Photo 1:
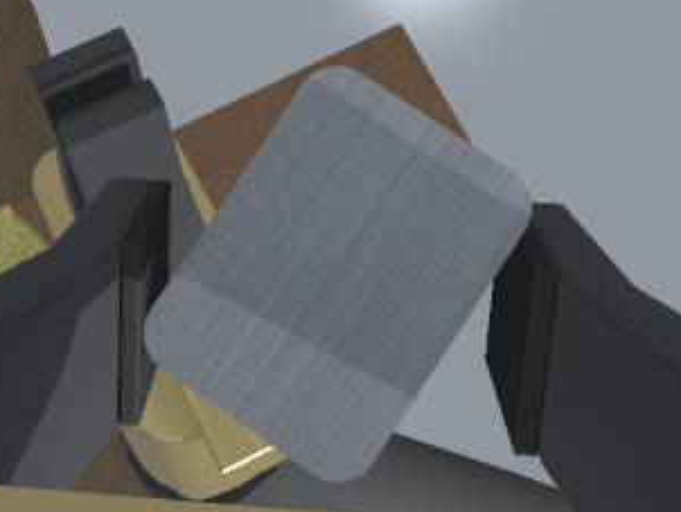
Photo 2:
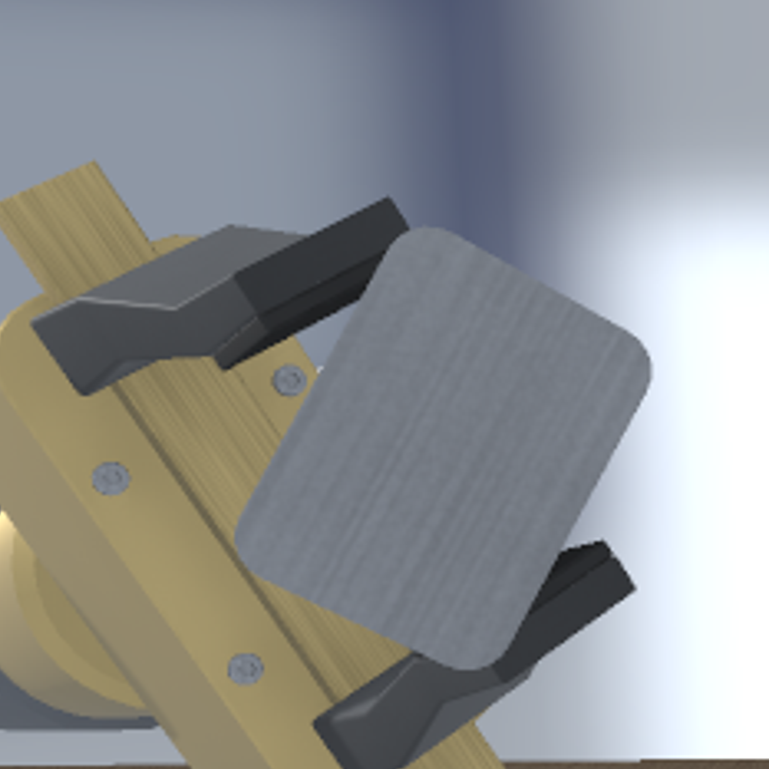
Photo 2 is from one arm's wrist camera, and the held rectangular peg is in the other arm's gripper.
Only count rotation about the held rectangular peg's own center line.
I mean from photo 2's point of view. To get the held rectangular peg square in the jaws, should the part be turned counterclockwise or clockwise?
Clockwise
